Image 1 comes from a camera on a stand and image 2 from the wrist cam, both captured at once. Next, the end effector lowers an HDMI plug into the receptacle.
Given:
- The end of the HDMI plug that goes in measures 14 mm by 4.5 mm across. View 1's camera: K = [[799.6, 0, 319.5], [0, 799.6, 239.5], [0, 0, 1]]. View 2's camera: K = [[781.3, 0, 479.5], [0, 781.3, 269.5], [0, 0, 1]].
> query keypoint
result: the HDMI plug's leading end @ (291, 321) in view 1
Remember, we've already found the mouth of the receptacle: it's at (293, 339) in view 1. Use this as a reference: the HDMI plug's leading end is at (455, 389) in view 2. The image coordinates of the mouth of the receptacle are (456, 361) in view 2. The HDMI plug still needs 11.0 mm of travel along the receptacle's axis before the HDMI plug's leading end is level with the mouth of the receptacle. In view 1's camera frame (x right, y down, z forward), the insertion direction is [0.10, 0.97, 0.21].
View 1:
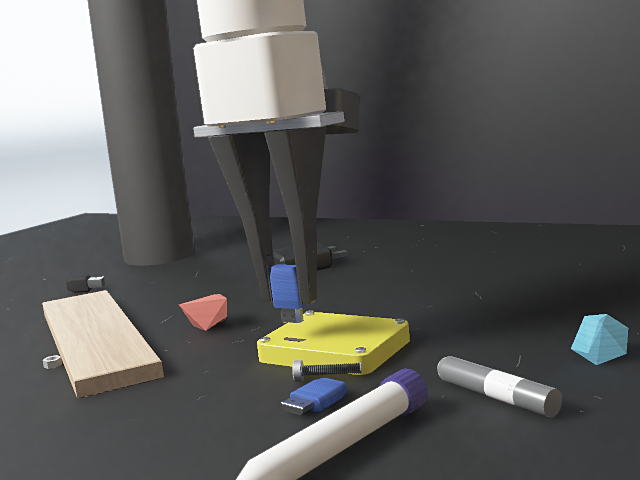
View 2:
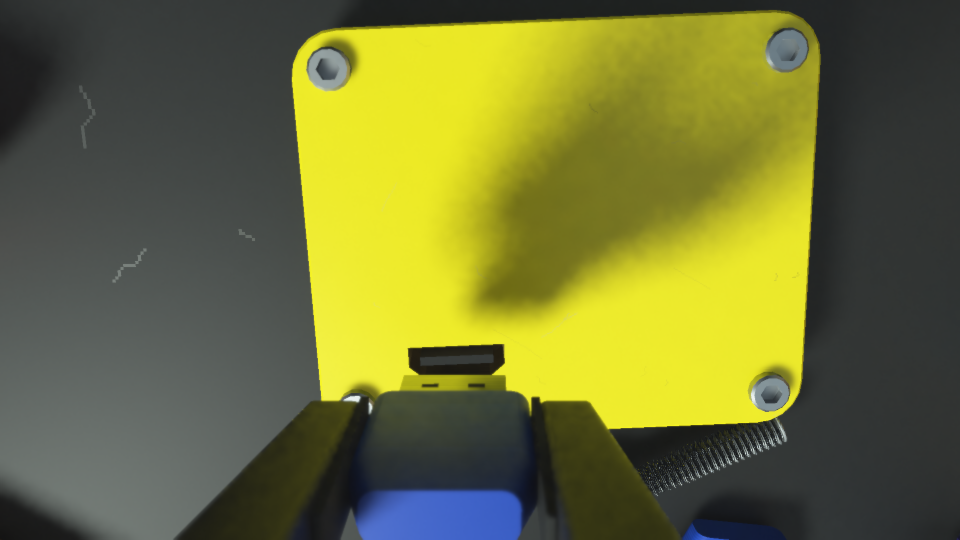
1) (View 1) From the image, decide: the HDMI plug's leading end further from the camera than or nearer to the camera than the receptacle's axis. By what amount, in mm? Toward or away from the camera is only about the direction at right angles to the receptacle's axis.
0.0 mm
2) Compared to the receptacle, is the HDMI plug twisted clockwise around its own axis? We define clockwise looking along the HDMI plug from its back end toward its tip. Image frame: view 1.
Yes
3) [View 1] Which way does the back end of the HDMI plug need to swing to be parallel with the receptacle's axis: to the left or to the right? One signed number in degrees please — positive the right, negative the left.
1.2
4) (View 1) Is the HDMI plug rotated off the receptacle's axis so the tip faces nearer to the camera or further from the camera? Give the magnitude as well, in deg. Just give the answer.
Nearer, 1.0 deg
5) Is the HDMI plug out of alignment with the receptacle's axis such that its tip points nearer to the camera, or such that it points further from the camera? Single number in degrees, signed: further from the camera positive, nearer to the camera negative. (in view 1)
-1.0
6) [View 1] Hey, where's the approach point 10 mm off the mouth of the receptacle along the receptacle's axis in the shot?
(292, 323)
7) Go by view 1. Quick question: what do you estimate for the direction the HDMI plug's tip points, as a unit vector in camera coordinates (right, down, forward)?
[0.12, 0.97, 0.19]
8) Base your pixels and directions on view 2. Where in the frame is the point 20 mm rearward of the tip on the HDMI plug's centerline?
(447, 455)
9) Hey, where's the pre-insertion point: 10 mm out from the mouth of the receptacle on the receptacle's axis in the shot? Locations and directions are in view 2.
(455, 386)
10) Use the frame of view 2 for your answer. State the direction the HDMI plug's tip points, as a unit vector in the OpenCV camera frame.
[0.01, -0.23, 0.97]
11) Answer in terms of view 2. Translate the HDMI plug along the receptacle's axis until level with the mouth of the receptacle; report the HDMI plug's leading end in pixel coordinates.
(456, 362)
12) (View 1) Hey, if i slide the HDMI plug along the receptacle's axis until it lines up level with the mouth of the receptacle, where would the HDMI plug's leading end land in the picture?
(293, 339)
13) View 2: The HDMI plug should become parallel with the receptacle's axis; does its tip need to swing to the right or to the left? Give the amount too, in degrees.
Left, 1.6 deg
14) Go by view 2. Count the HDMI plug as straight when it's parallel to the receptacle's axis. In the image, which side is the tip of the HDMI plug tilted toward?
Right
